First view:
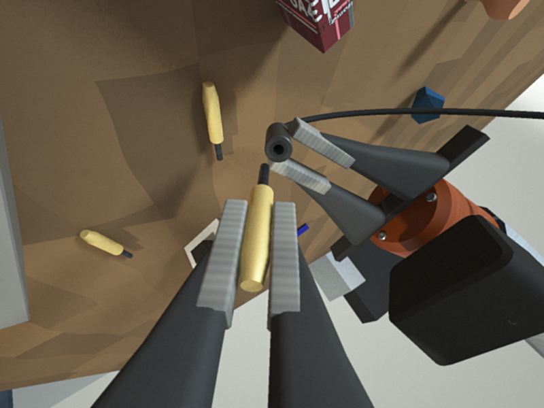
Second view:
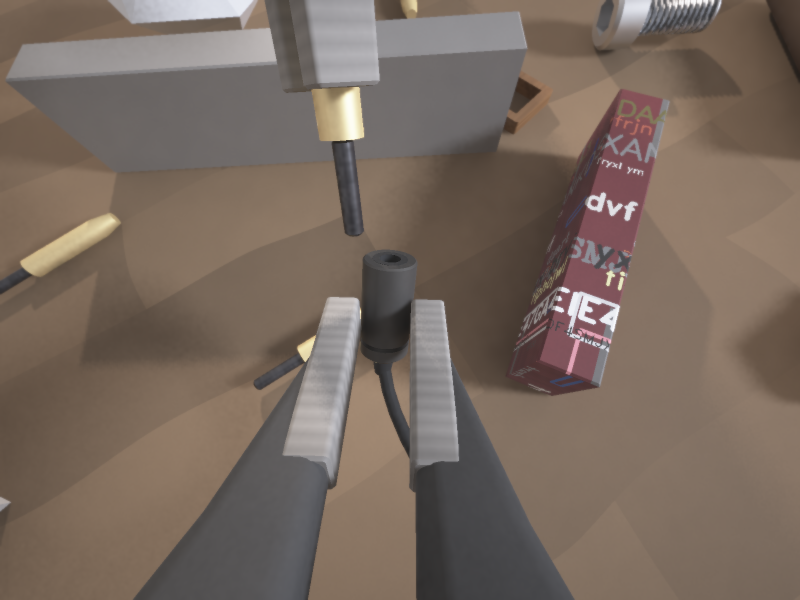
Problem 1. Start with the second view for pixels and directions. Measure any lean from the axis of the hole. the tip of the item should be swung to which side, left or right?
left

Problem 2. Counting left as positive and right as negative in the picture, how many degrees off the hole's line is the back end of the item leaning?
8°

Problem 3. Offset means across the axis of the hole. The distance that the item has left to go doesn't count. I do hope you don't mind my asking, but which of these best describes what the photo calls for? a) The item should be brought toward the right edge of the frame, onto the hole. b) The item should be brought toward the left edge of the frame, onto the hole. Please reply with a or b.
a

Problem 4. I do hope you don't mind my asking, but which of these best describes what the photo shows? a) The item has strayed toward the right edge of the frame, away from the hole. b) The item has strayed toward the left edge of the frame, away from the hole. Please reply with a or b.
b

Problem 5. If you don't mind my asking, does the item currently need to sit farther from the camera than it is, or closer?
closer

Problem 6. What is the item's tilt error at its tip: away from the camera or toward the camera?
The tip is off by 2° away from the camera.

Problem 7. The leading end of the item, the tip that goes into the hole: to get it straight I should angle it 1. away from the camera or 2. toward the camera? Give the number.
2

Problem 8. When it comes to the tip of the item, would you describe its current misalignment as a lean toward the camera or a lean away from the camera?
Away
